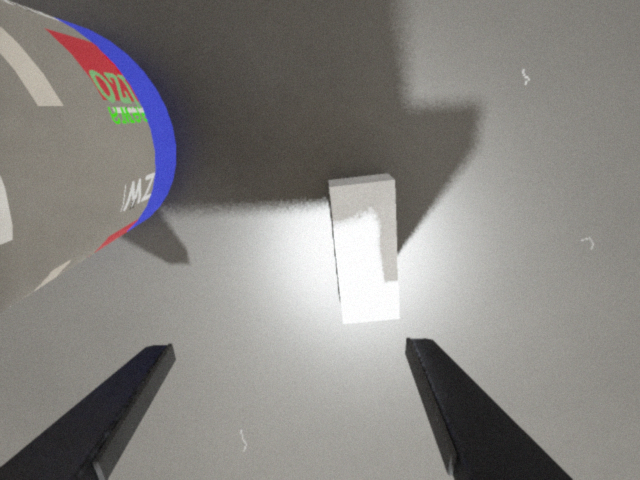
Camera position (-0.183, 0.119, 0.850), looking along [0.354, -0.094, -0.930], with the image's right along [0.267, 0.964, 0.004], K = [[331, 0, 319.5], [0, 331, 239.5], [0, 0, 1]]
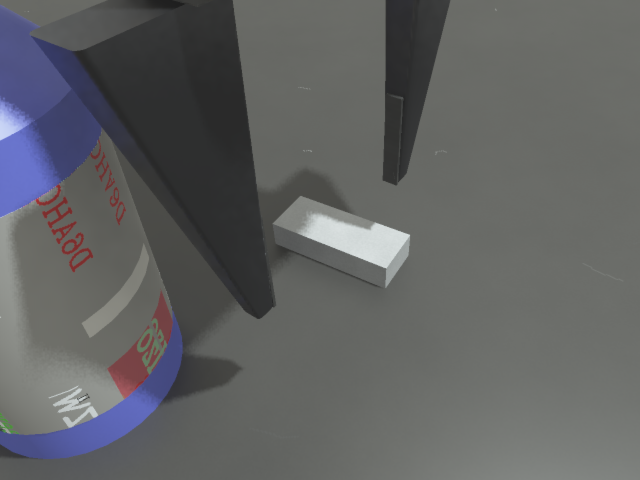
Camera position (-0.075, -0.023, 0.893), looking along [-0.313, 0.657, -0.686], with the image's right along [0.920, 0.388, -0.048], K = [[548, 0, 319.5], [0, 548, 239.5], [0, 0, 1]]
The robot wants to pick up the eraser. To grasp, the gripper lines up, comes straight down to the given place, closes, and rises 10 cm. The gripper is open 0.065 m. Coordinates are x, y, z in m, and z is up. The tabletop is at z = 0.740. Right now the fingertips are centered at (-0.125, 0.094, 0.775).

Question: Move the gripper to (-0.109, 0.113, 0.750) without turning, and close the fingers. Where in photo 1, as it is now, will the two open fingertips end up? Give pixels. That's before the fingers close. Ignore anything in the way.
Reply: (269, 329) and (448, 324)

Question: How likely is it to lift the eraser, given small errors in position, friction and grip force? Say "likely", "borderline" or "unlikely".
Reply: unlikely
